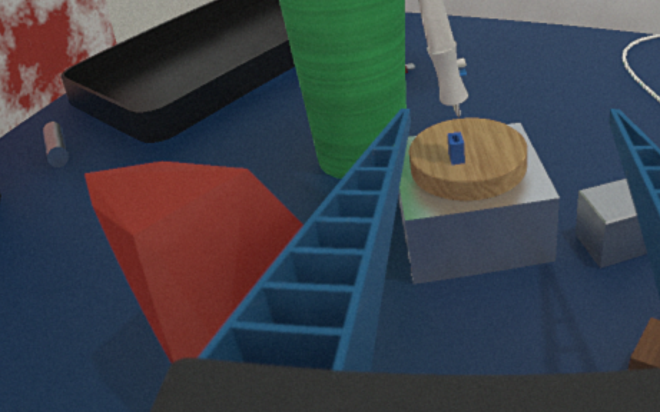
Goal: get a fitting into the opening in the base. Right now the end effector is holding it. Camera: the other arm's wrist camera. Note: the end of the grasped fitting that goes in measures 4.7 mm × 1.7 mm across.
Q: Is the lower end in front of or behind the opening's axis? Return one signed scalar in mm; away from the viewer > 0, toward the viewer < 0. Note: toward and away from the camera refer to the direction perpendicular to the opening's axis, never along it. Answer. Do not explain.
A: +0.4
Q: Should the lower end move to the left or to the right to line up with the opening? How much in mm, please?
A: 1.5 mm left
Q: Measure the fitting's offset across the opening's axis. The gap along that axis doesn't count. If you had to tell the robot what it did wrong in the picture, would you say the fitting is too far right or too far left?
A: I'd say it's too far right.
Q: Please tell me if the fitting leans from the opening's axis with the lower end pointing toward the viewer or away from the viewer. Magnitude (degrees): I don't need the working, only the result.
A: 2° toward
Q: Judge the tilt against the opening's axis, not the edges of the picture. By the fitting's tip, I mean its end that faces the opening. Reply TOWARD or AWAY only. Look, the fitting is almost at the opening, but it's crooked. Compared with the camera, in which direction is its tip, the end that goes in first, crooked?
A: TOWARD
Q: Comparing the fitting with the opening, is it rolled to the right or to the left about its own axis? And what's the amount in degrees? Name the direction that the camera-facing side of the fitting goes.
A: Unclear from this view: probably between 19° left and 31° right. I'd look again from closer, or from another side.
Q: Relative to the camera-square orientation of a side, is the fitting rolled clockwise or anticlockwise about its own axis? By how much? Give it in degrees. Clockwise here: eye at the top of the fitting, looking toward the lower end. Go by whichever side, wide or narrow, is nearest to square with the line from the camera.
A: Hard to tell from this view: probably between 17° clockwise and 32° anticlockwise. A closer look or another angle would help.
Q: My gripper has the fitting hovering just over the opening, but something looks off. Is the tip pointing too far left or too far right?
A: Too far right.
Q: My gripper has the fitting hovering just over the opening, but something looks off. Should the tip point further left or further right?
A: Further left.
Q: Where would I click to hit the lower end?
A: (458, 116)
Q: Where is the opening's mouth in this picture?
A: (455, 138)
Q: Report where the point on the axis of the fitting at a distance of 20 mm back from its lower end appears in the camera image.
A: (446, 65)
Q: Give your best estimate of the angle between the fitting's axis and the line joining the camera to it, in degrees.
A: 63
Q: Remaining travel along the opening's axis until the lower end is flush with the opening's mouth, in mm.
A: 8.9 mm
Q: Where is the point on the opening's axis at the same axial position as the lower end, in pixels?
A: (454, 117)
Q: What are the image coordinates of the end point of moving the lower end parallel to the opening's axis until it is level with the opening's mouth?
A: (459, 137)
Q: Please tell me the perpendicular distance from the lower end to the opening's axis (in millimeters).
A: 1.5
